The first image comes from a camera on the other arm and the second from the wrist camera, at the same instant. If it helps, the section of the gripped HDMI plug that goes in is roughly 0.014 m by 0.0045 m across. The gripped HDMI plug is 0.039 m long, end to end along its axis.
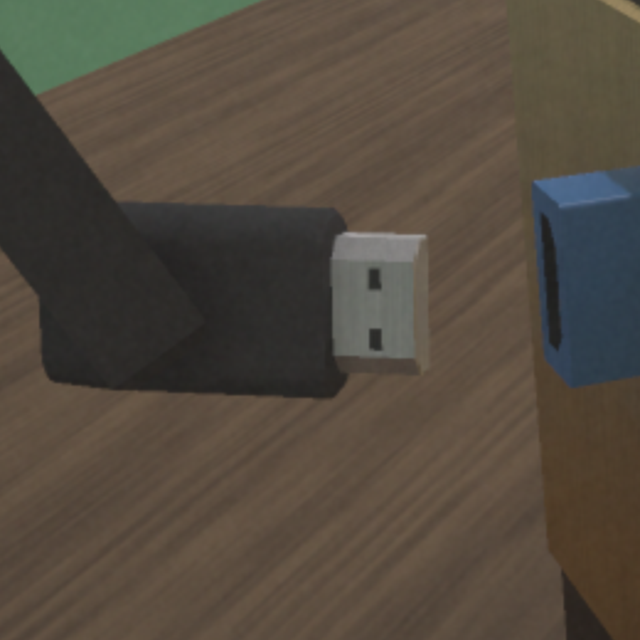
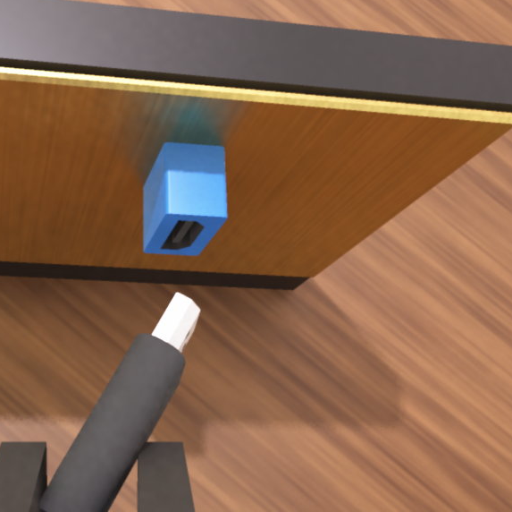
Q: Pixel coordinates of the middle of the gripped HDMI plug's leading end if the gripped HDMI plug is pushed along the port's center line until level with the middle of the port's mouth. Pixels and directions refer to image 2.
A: (183, 236)
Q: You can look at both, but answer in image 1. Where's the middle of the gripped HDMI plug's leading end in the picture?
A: (422, 306)
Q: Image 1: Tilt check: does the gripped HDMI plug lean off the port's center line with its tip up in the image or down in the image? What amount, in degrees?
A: 11° down
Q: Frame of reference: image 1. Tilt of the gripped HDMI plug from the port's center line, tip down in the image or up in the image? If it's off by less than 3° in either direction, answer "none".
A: Down
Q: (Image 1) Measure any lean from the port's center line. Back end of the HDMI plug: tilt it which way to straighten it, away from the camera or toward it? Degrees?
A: Toward the camera, 29°
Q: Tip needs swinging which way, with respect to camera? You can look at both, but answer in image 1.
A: Away from the camera.
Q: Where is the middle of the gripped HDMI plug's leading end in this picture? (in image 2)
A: (185, 313)
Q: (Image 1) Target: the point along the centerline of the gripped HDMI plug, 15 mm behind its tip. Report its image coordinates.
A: (280, 301)
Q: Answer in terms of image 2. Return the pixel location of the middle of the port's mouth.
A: (183, 236)
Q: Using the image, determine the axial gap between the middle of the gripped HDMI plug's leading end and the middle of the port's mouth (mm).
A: 13.7
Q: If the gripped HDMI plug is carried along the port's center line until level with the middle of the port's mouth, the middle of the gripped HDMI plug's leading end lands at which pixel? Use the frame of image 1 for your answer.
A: (552, 286)
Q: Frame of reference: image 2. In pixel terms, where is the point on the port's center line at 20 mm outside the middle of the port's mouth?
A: (185, 350)
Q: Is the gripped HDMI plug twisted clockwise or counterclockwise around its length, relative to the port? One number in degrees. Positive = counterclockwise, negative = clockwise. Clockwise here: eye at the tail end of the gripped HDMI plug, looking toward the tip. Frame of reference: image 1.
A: 10
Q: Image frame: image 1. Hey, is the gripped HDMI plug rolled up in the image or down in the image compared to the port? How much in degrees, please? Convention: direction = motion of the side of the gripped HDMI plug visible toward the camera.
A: 10° up
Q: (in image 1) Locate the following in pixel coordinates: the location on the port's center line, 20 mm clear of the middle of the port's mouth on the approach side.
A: (360, 315)
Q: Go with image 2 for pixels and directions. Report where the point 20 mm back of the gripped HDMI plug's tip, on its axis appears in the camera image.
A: (126, 416)
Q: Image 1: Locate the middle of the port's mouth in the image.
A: (551, 284)
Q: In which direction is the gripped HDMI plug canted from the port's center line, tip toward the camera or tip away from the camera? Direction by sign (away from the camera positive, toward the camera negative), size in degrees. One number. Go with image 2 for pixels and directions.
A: 9
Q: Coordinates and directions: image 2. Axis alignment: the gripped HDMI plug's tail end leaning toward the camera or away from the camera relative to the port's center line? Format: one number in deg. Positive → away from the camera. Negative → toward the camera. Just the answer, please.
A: -9
